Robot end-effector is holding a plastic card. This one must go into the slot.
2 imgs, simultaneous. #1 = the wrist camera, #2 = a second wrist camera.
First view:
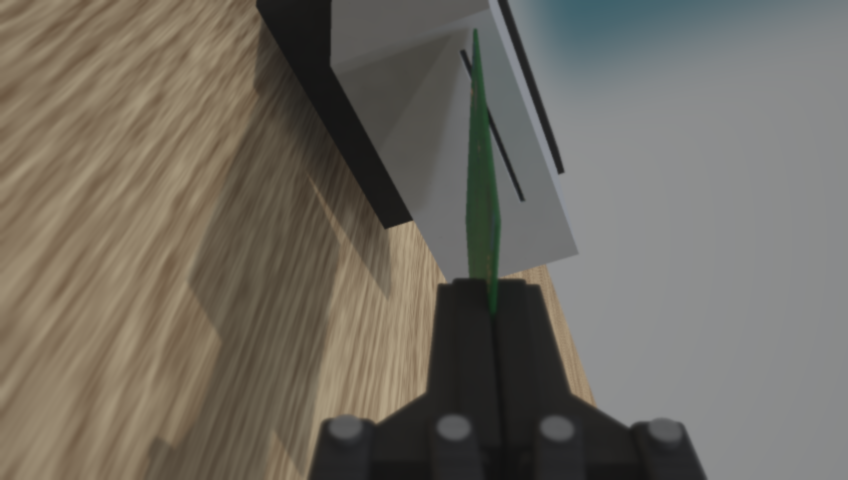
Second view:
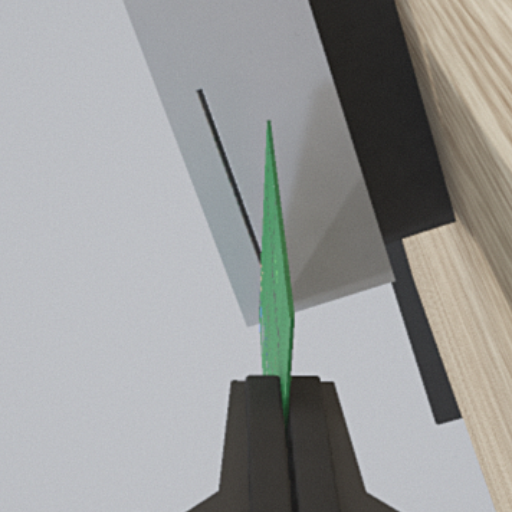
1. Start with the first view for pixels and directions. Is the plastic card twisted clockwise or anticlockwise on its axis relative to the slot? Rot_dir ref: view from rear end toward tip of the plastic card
Clockwise
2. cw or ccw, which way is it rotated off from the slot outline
cw
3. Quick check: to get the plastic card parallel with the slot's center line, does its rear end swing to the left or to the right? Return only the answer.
Right
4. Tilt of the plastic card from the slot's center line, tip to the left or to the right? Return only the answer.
Right
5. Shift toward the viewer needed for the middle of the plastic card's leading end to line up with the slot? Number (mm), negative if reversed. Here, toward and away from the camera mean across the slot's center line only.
-7.3
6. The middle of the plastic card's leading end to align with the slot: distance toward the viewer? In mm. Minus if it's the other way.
-7.3
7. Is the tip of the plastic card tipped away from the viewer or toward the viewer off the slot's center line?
Away
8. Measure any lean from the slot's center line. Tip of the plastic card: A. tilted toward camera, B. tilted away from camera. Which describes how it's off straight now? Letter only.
B
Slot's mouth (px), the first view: (494, 132)
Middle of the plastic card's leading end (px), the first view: (470, 130)
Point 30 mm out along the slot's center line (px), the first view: (509, 209)
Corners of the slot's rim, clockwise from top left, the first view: (460, 54), (465, 52), (524, 198), (519, 200)
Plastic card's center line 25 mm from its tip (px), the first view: (475, 179)
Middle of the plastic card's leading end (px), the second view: (264, 223)
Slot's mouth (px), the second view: (237, 193)
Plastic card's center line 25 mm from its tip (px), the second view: (268, 273)
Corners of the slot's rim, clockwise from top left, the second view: (198, 94), (203, 92), (273, 284), (268, 286)
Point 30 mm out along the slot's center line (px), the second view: (229, 224)
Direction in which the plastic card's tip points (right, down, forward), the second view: [0.01, -0.55, 0.83]
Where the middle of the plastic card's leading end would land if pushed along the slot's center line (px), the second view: (265, 216)
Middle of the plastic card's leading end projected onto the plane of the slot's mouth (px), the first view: (468, 114)
